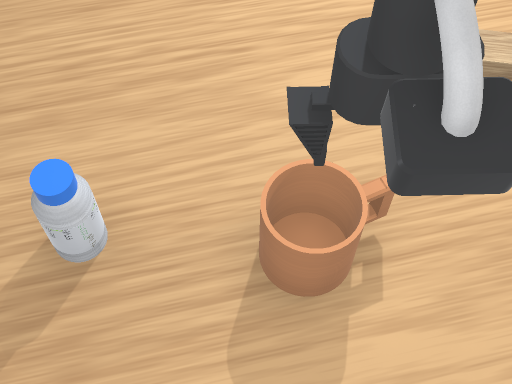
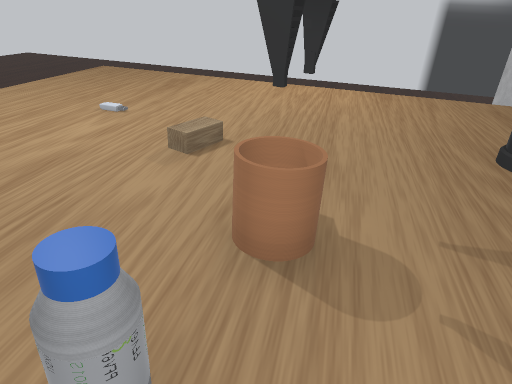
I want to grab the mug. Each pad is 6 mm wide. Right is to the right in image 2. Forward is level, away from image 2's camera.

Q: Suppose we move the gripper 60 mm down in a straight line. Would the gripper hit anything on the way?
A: No.
